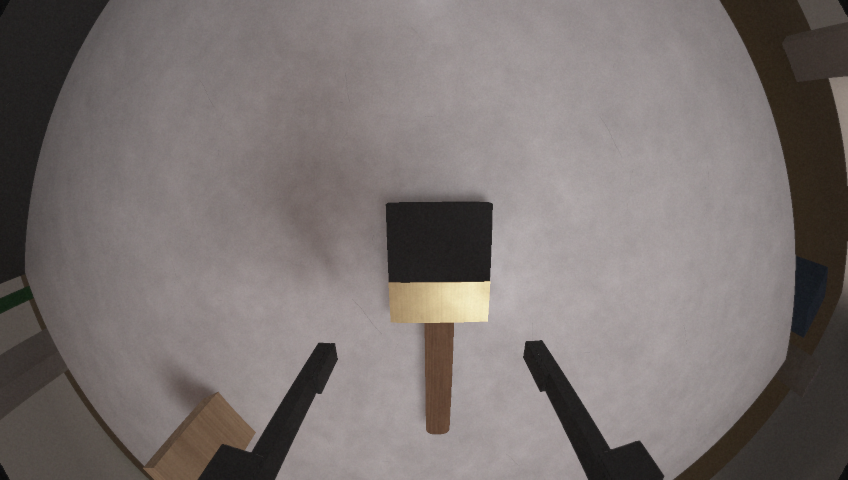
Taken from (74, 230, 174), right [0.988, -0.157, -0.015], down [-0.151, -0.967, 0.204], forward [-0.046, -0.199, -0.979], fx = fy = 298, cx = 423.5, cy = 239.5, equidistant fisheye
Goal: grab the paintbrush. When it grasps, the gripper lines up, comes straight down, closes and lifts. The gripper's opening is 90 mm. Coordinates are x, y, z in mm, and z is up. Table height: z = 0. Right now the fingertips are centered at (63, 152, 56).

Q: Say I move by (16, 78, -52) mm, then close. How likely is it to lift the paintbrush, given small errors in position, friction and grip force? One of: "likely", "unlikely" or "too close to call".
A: unlikely

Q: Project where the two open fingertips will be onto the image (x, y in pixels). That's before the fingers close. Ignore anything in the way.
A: (358, 180) and (513, 178)

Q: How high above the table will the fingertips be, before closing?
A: 4 mm

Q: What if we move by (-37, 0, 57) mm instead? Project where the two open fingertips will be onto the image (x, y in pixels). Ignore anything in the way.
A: (216, 424) and (457, 457)

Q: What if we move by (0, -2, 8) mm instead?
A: (333, 362) and (528, 360)

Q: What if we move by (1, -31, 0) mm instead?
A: (356, 398) and (526, 395)

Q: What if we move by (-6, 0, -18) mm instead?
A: (335, 334) and (503, 333)

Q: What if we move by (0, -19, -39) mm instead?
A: (362, 343) and (507, 341)

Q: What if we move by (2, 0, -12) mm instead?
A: (346, 338) and (521, 336)

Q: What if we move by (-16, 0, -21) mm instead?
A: (320, 333) and (484, 334)
